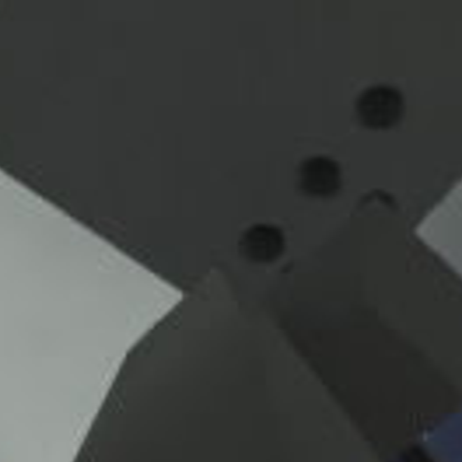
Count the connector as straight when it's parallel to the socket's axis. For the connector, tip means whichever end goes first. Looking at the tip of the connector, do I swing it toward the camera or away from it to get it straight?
Toward
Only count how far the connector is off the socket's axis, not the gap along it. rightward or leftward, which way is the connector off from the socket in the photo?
leftward
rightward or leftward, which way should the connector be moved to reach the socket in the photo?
rightward
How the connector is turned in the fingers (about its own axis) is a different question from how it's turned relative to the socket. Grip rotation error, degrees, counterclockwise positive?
+2°
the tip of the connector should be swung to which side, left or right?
left
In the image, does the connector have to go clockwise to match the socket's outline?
No.
